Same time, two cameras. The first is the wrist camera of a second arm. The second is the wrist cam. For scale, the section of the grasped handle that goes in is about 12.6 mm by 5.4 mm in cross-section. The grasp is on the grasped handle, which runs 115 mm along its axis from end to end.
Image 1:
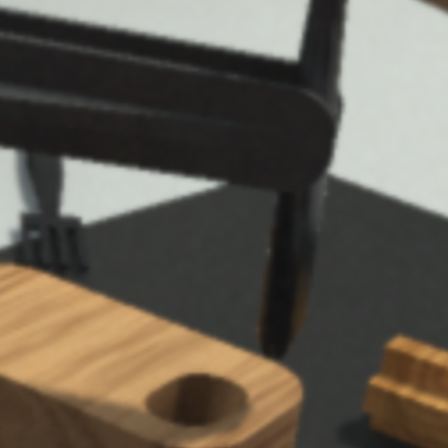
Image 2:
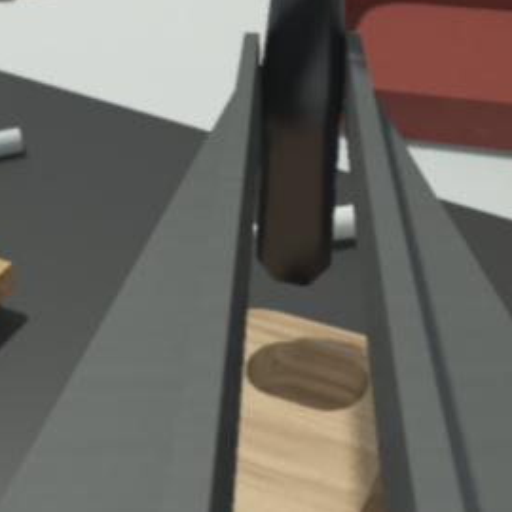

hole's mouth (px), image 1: (196, 399)
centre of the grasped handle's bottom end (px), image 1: (277, 349)
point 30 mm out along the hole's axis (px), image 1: (222, 226)
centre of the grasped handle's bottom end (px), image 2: (292, 278)
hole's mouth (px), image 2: (306, 374)
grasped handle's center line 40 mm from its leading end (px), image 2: (303, 58)
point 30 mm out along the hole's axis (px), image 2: (304, 214)
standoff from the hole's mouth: 10 mm
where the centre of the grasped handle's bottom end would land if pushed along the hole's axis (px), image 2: (293, 327)
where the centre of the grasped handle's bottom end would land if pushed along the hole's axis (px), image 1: (267, 406)
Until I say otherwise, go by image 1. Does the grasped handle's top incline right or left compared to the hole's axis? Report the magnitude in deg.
left, 1°
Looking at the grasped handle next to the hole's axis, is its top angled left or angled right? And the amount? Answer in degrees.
left, 1°
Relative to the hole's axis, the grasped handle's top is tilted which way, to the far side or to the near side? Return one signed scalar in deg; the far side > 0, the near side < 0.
-3
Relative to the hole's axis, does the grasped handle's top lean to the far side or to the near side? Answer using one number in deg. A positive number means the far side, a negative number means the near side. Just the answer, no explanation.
-3
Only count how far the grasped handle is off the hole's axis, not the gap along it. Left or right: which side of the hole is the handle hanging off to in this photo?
right
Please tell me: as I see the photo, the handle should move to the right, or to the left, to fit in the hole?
To the left
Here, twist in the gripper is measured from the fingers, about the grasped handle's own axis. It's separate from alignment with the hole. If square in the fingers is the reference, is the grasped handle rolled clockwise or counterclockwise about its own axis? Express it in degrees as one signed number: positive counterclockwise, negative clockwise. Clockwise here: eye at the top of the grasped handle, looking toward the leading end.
-12
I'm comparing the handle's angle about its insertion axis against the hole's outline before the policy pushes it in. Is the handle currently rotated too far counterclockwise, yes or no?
Yes.
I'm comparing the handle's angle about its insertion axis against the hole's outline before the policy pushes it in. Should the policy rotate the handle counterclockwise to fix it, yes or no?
No.
